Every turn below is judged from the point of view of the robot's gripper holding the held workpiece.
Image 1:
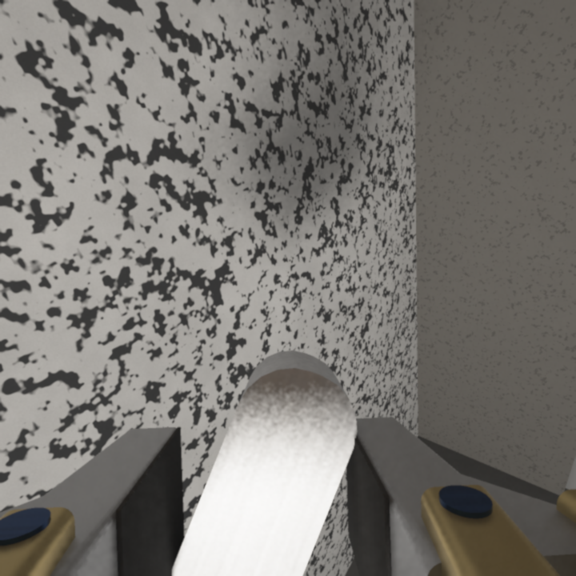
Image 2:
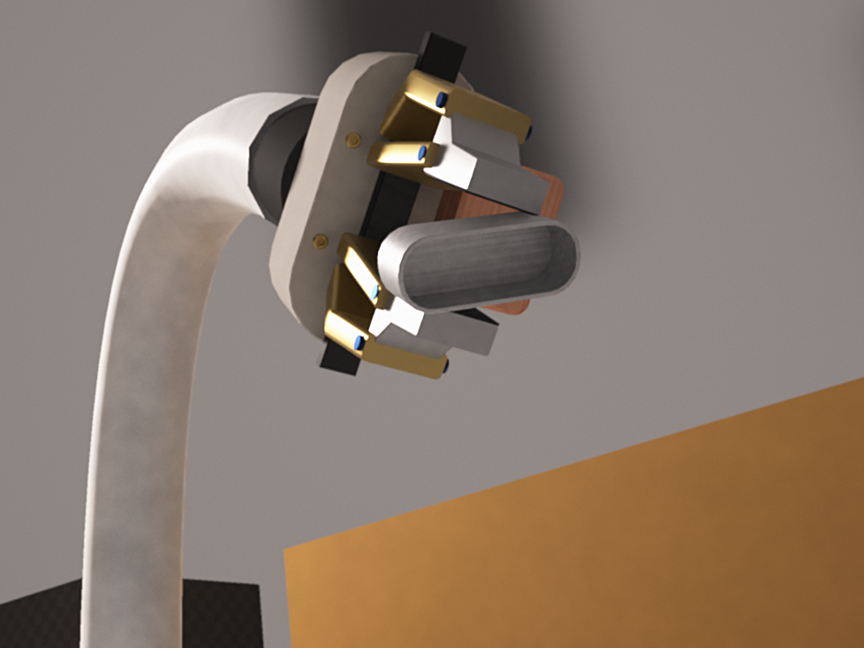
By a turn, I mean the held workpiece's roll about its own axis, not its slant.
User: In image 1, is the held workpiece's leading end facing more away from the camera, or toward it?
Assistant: away
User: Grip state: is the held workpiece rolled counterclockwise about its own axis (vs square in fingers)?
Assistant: no
